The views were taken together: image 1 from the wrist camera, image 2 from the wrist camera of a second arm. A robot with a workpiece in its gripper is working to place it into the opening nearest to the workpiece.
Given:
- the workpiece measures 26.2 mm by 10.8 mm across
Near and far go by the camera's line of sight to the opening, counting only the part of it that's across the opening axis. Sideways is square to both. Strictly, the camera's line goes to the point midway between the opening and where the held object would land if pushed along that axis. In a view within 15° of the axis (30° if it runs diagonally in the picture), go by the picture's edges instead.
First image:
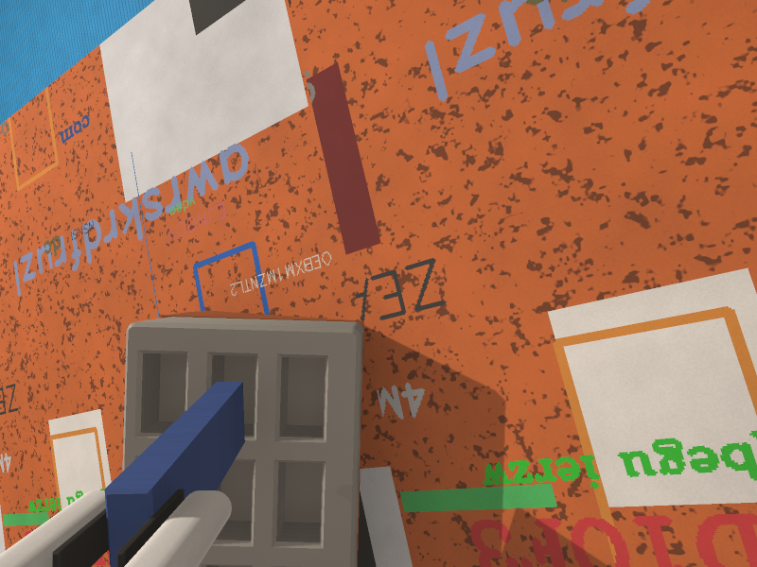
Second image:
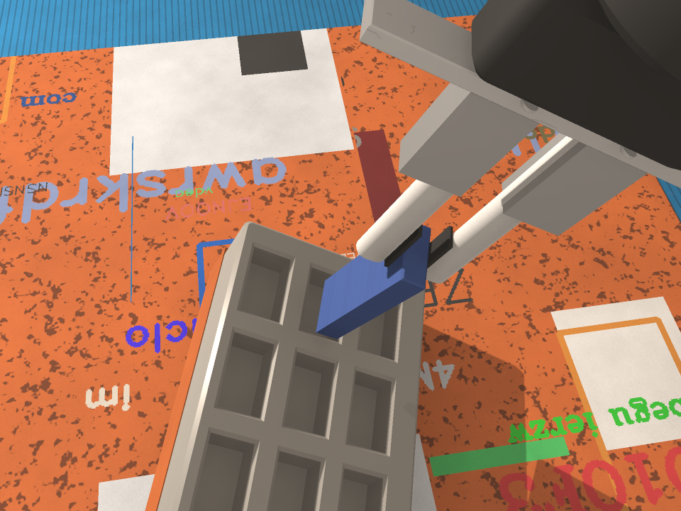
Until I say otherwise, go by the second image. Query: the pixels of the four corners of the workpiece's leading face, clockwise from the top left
[325, 283], [342, 289], [334, 337], [317, 331]
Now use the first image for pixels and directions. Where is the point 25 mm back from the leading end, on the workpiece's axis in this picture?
[209, 440]
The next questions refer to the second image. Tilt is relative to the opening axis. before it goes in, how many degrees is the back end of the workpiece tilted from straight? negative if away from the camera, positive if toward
+4°
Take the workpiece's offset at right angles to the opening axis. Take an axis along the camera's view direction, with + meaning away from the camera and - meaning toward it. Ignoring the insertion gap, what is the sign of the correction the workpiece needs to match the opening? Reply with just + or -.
+
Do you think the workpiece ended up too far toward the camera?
Yes
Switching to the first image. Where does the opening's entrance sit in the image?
[231, 396]
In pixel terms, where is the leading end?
[231, 411]
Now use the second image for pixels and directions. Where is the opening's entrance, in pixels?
[325, 302]
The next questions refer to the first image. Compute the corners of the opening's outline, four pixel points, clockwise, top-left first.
[210, 355], [254, 357], [252, 437], [208, 435]
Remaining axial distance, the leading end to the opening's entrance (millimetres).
3.6 mm
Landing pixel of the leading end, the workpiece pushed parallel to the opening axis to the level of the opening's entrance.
[234, 408]
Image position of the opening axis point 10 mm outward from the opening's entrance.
[222, 403]
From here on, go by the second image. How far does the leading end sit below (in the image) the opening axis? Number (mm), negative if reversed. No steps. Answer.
3.9
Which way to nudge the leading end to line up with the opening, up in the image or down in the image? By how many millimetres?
3.9 mm up
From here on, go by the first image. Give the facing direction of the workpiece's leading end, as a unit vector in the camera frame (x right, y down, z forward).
[-0.04, -0.10, 0.99]
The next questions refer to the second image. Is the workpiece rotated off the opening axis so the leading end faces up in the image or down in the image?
up
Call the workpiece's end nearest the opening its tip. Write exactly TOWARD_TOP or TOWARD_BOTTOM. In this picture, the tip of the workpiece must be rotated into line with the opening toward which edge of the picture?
TOWARD_BOTTOM
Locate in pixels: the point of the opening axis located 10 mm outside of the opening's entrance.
[334, 293]
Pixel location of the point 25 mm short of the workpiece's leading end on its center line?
[355, 293]
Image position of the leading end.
[330, 310]
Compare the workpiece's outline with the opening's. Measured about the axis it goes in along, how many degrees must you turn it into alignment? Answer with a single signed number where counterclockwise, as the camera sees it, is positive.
-2 degrees
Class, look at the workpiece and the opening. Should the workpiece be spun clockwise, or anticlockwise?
clockwise
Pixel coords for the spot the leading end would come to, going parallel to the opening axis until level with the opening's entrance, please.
[326, 313]
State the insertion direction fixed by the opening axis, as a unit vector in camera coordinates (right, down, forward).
[-0.43, 0.46, 0.78]
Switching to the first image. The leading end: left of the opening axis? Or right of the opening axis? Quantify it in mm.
1.2 mm right
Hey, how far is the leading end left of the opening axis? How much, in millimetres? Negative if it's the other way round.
-1.2
